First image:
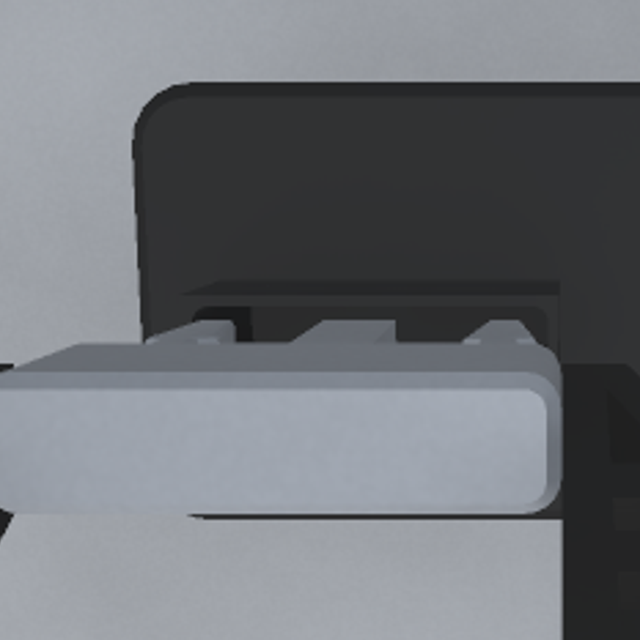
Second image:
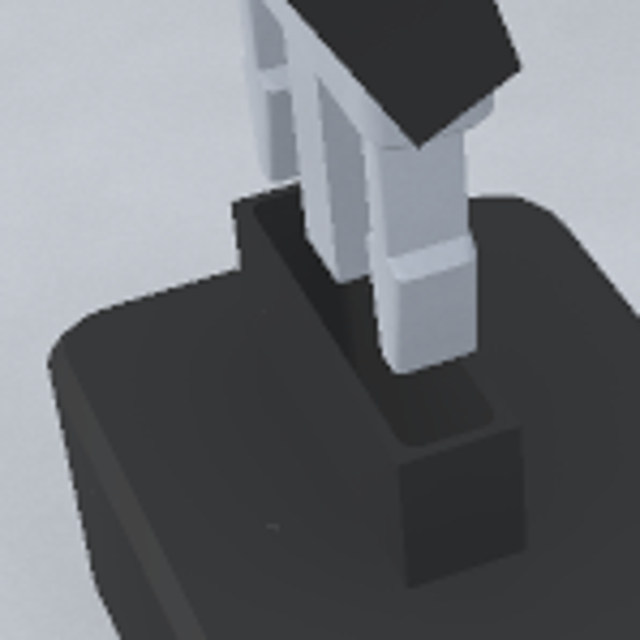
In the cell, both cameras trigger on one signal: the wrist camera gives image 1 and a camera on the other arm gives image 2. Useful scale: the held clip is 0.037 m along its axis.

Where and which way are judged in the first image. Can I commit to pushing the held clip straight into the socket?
Yes. It's lined up and straight, so guide it straight in.
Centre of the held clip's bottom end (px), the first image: (361, 354)
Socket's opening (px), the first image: (370, 345)
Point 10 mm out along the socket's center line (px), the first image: (353, 361)
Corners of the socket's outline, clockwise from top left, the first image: (191, 306), (548, 306), (548, 383), (195, 383)
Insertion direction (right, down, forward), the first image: [0.00, -0.13, 0.99]
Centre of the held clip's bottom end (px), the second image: (362, 252)
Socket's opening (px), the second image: (367, 306)
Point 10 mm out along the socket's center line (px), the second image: (358, 210)
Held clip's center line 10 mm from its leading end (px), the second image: (352, 151)
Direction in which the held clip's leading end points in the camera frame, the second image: [0.08, 0.71, 0.70]
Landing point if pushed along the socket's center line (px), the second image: (367, 306)
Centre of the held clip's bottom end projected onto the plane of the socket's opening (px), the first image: (370, 345)
